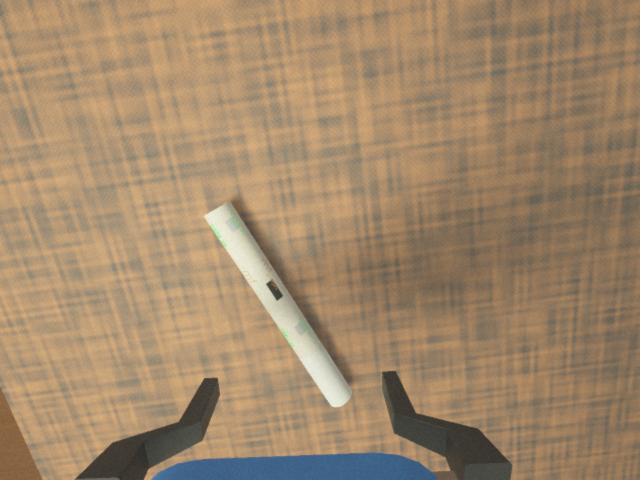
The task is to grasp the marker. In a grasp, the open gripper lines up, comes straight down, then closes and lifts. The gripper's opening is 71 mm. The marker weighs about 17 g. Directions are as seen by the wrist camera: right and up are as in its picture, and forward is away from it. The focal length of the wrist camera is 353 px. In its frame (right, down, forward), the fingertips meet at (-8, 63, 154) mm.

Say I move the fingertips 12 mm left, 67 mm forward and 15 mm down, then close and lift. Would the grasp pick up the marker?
Yes

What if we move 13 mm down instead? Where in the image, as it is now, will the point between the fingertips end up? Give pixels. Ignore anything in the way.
(300, 414)

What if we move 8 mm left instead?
(282, 384)
